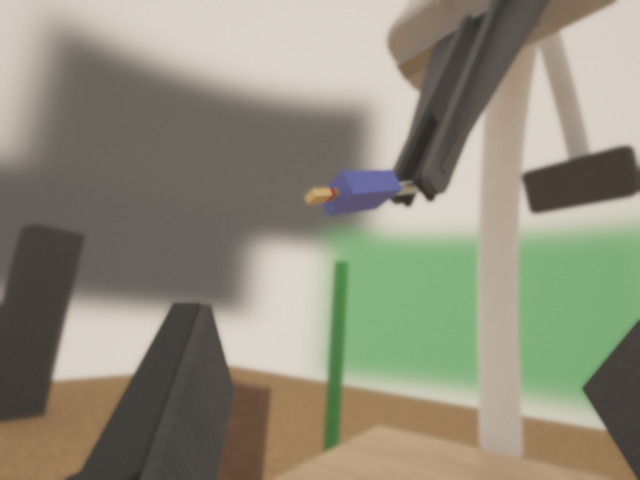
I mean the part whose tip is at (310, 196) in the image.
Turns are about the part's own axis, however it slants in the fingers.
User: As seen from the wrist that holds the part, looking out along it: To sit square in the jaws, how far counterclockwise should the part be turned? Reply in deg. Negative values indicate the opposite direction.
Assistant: 18
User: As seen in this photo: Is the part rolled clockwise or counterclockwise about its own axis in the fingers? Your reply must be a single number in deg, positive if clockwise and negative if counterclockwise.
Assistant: -18
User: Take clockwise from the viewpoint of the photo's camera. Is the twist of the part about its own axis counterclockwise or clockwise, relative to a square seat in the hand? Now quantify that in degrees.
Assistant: counterclockwise, 18°
